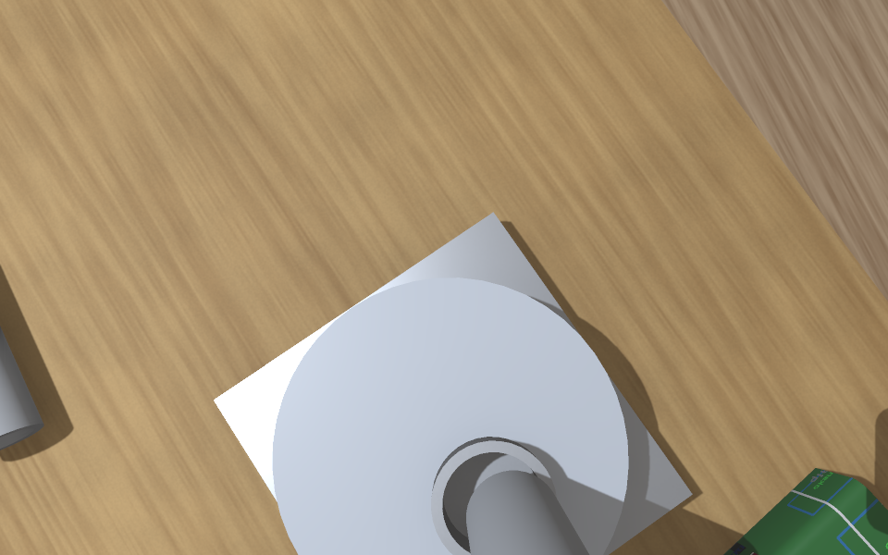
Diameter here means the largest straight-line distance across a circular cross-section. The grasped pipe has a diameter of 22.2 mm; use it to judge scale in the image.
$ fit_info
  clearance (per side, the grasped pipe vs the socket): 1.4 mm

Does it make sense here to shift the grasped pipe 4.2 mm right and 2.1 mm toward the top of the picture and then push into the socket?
No. That move goes the wrong way. Swing the grasped pipe's rear end 7 degrees toward the top of the picture, pivoting on its tip. Shift the grasped pipe 4.2 mm left and 2.1 mm toward the top of the picture. Then push it straight in.
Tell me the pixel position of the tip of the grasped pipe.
(513, 517)
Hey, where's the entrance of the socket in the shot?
(494, 505)
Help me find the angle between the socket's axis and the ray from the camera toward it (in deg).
11
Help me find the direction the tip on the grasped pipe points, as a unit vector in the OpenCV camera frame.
[-0.01, 0.02, 1.00]
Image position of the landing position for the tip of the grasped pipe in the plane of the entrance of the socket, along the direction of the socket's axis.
(511, 514)
